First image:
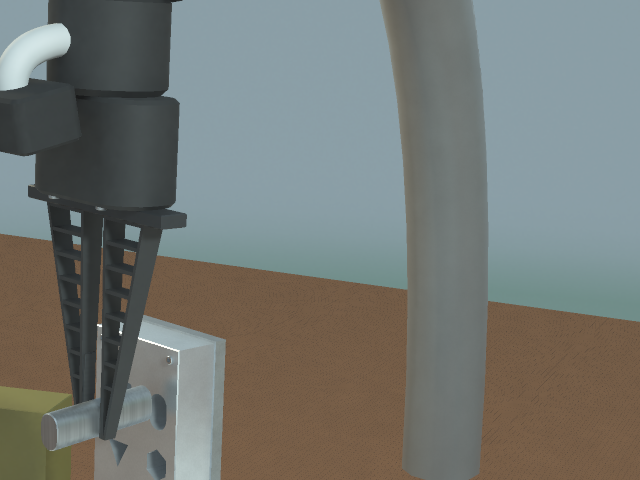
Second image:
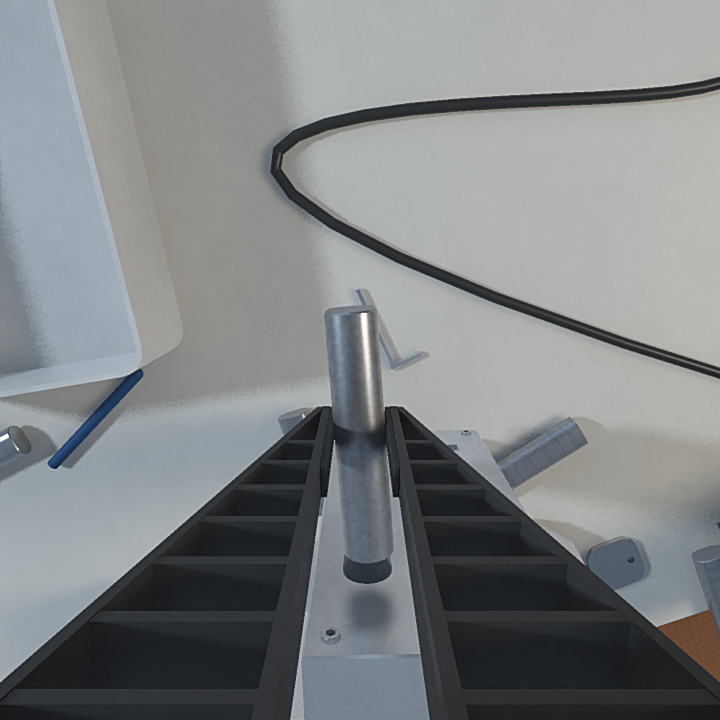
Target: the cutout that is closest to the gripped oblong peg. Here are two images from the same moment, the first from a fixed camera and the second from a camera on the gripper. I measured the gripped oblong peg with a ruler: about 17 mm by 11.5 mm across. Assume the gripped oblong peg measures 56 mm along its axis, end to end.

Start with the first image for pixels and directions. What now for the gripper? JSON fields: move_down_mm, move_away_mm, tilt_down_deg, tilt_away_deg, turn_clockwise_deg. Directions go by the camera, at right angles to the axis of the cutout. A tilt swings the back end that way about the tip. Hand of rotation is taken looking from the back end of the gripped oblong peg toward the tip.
{"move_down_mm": 5.7, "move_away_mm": 1.8, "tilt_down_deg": -3, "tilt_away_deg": 2, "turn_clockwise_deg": 0}

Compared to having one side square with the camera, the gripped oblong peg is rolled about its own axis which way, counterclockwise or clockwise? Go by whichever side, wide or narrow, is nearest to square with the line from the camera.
clockwise
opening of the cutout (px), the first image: (157, 412)
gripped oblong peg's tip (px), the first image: (144, 402)
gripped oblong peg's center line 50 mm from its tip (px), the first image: (59, 429)
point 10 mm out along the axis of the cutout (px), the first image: (141, 416)
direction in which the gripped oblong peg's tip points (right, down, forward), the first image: [0.64, -0.14, 0.76]
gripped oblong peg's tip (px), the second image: (369, 545)
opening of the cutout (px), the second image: (367, 563)
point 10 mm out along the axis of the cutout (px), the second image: (366, 526)
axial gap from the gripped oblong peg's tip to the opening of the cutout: 8.3 mm
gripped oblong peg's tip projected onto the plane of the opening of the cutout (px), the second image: (369, 576)
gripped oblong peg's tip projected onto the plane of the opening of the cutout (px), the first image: (157, 399)

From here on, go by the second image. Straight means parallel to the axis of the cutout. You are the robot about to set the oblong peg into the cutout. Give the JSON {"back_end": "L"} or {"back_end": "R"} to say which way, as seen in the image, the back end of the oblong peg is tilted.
{"back_end": "L"}
